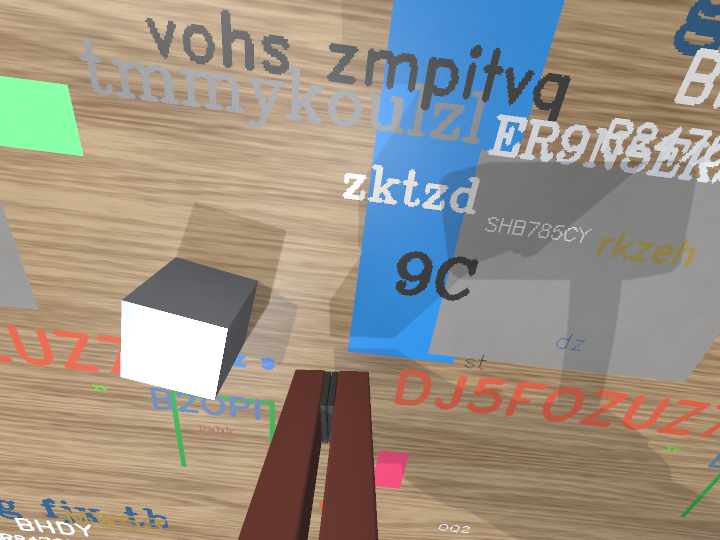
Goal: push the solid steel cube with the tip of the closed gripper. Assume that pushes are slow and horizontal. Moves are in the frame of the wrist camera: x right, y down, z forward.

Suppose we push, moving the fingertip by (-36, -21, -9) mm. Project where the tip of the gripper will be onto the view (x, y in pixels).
(208, 327)

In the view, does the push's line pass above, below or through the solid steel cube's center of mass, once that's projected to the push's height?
Above it

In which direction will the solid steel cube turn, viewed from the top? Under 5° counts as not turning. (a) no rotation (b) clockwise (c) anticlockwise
c

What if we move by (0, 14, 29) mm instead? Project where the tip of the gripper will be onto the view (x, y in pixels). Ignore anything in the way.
(338, 399)

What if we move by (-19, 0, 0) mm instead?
(273, 388)

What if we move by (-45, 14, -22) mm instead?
(151, 474)
